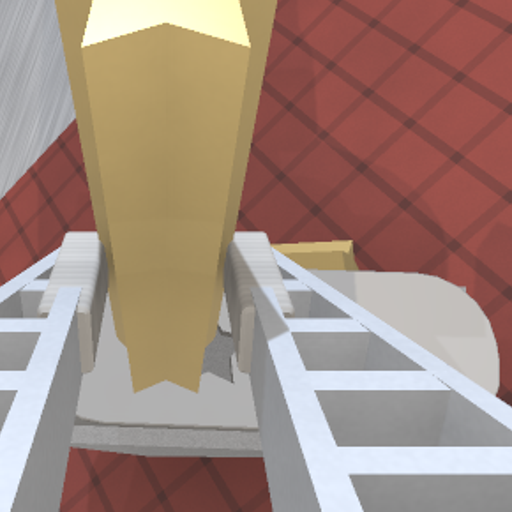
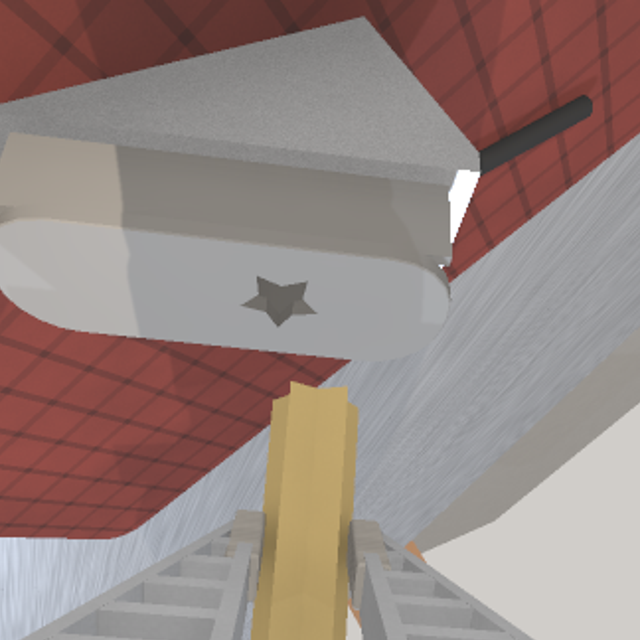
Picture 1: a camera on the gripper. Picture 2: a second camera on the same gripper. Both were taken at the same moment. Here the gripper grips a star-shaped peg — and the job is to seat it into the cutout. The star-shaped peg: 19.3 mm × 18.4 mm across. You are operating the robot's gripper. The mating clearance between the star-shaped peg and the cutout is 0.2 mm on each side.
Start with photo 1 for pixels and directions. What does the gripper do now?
Swing the star-shaped peg's tail end 8.9° toward the bottom of the picture, pivoting on its tip. Turn it 2.1° clockwise, as seen from its tail end. Shift the star-shaped peg 10 mm to the right and 8 mm toward the top of the picture. Then guide it straight in.
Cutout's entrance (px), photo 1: [208, 348]
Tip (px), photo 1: [165, 352]
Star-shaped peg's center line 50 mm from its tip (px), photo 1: [165, 198]
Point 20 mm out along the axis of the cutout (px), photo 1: [214, 327]
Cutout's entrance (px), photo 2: [280, 301]
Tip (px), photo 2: [316, 398]
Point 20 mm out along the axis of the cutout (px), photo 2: [273, 368]
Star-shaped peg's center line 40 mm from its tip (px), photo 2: [303, 581]
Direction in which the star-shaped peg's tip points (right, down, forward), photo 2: [0.07, -0.96, 0.28]
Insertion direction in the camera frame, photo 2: [0.06, -0.90, 0.42]
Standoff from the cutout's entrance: 32 mm
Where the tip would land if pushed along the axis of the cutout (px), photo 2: [323, 283]
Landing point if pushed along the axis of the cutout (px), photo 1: [167, 381]
